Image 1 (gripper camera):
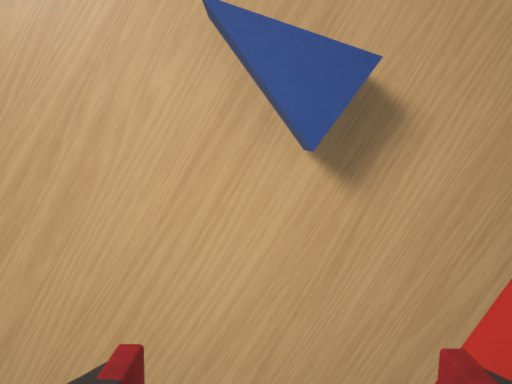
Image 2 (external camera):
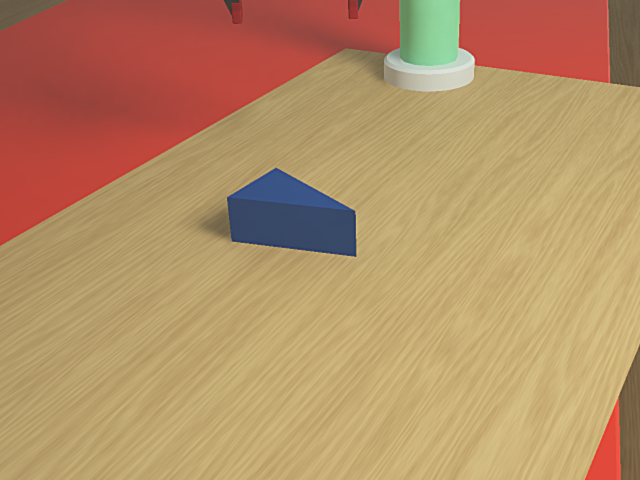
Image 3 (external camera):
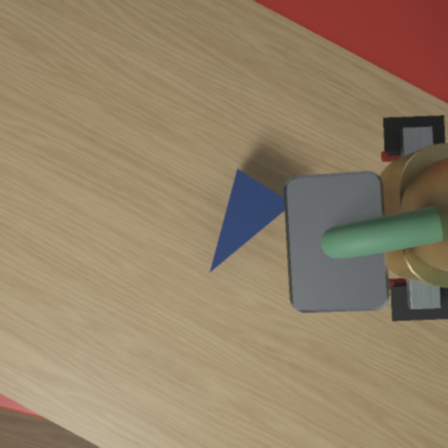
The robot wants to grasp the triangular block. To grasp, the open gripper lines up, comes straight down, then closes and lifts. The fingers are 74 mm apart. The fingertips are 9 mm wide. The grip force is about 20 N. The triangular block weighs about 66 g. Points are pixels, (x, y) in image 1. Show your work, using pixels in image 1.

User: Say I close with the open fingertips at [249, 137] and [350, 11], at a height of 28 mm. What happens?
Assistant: Way in: clear.
The fingers overlap it by 6 mm from their tips.
Width at the pads: 39 mm
Once gripped, the pads press on it about 20° from head-on.
Weight: about 66 g
Center of mass: [295, 75], 2 mm horizontally from the middle of where it's gripped
The pads can hold that.
Answer: It's held firmly, and lifts cleanly.
